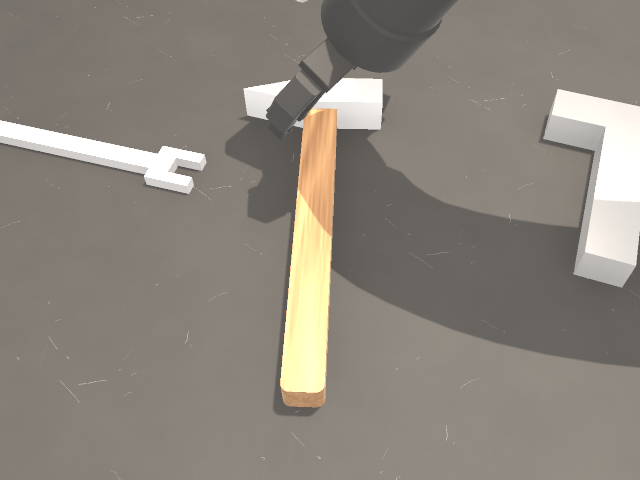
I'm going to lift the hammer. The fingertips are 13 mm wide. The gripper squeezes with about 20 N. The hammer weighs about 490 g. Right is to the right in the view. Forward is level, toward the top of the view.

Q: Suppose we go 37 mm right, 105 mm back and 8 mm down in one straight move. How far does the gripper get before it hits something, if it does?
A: About 15 mm
